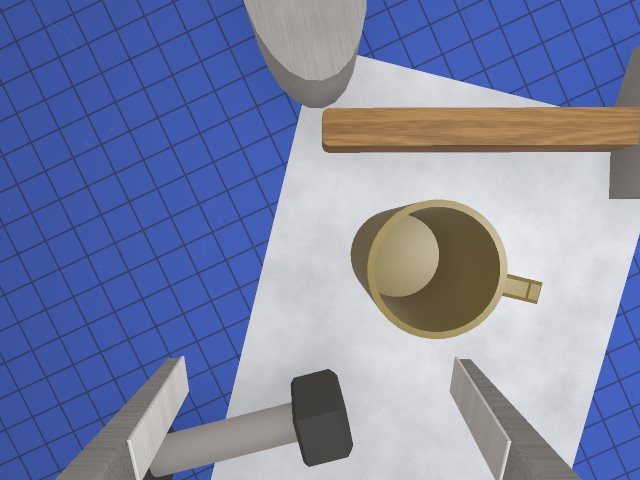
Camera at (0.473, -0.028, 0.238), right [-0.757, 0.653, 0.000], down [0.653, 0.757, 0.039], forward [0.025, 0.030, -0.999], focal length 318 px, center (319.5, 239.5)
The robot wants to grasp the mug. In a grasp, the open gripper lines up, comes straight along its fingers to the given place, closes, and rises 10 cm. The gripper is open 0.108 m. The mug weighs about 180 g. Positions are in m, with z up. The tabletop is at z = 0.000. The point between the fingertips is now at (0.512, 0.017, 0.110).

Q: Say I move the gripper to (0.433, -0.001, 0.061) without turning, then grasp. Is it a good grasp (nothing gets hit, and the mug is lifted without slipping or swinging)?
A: Yes.
